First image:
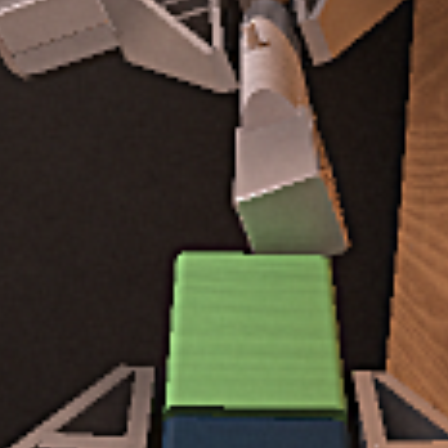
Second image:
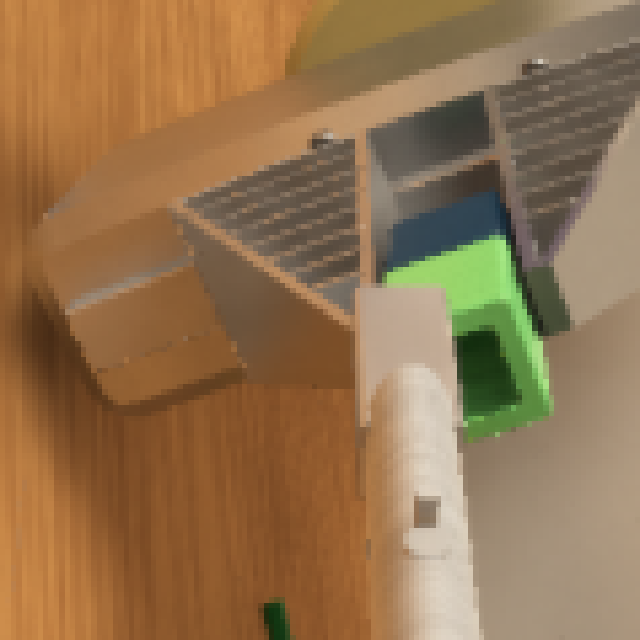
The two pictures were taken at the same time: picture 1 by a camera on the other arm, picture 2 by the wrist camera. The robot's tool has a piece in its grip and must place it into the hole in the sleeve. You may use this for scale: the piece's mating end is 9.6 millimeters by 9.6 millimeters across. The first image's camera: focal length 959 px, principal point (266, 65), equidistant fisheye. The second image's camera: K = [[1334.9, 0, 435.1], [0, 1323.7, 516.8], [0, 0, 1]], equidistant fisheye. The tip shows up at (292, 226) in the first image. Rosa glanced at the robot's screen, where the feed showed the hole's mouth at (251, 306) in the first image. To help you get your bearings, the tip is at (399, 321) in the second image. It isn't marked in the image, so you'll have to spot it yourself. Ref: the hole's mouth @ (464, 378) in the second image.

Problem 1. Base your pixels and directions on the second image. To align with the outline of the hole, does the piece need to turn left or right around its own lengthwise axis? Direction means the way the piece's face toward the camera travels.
left
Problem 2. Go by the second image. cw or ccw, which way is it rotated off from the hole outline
cw
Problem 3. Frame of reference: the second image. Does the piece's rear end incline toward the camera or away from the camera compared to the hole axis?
away
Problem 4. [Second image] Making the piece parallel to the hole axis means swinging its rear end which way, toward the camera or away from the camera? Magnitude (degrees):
toward, 14.1°
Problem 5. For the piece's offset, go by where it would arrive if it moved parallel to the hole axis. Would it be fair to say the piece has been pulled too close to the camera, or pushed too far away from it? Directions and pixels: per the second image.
pulled
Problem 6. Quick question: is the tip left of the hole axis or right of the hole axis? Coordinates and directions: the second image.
left
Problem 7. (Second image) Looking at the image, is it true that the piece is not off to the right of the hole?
Yes
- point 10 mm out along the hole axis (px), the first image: (250, 245)
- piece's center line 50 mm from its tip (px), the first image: (275, 87)
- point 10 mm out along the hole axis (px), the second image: (464, 419)
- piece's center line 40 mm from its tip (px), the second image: (421, 606)
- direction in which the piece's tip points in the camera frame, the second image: [-0.07, -0.70, 0.71]
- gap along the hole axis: 2.1 mm
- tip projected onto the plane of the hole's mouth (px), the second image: (399, 314)
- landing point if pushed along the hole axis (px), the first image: (293, 240)
